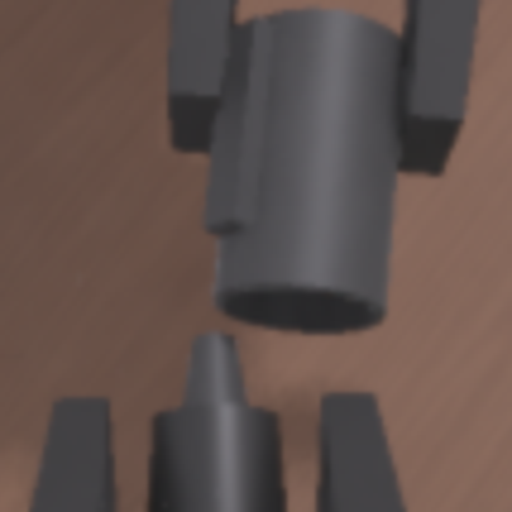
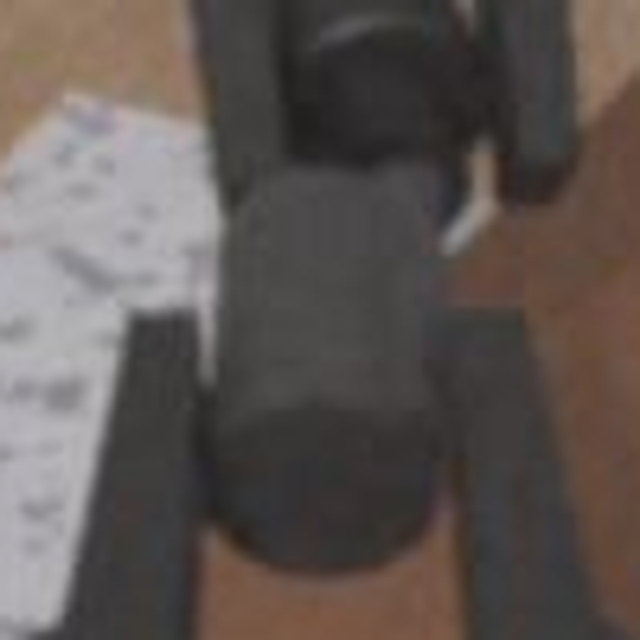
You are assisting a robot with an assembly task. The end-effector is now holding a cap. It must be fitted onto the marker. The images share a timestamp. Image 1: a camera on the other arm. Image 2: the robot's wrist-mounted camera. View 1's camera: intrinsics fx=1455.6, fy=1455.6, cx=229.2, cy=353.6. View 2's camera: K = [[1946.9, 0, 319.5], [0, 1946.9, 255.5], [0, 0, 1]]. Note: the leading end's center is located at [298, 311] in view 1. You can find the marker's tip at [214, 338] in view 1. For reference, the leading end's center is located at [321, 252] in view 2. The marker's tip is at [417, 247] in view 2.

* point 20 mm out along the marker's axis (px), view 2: [457, 395]
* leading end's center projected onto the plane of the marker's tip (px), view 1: [299, 332]
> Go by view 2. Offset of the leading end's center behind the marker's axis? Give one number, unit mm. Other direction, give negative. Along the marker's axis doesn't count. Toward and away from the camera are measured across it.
-3.6
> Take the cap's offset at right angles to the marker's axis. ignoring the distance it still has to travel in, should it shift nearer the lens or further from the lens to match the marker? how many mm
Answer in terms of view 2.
further from the lens, 3.6 mm
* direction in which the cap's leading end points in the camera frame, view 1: [-0.10, 0.97, -0.24]
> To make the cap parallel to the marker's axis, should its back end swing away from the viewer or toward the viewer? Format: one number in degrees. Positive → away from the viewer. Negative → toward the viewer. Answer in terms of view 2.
+1.7
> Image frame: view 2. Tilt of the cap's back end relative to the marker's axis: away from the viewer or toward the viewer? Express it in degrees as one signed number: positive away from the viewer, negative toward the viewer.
-1.7
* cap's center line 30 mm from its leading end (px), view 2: [322, 493]
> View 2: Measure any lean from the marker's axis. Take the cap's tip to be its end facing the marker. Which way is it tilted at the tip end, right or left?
right
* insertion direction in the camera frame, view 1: [0.02, 0.97, -0.25]
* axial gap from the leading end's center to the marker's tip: 2.2 mm
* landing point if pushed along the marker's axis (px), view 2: [318, 237]
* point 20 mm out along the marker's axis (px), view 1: [210, 160]
